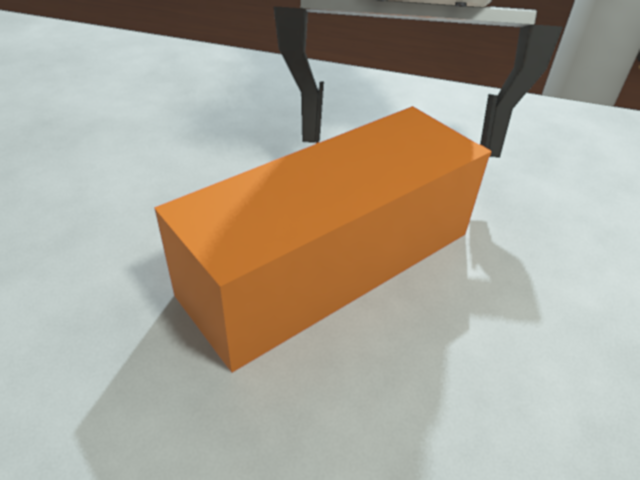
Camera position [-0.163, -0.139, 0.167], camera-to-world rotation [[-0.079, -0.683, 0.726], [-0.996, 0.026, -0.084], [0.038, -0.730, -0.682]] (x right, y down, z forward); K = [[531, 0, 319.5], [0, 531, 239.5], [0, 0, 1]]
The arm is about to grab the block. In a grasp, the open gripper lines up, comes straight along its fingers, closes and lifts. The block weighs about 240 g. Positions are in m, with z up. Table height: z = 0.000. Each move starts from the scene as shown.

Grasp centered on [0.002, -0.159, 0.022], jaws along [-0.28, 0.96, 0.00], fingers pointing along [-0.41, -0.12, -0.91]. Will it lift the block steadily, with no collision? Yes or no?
No

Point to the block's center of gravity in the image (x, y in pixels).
[333, 223]

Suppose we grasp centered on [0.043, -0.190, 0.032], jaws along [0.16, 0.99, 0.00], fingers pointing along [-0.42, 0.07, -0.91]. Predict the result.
It slips out as the fingers close.
